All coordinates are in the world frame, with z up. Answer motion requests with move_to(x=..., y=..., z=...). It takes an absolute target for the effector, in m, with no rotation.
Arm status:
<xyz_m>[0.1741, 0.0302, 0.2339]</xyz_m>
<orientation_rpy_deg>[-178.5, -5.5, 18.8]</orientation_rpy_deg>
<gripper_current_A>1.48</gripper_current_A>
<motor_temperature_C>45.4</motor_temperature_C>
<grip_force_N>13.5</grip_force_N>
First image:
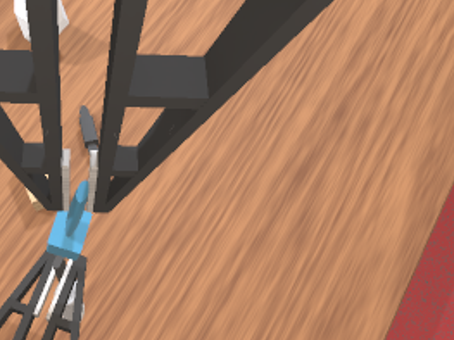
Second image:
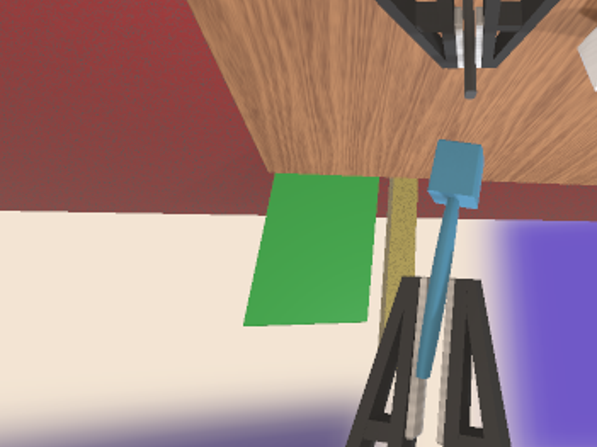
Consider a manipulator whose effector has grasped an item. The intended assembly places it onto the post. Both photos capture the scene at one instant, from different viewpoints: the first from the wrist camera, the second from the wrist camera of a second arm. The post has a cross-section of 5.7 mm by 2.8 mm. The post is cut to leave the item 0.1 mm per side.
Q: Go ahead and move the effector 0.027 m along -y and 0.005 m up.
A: move_to(x=0.1741, y=0.0032, z=0.2389)
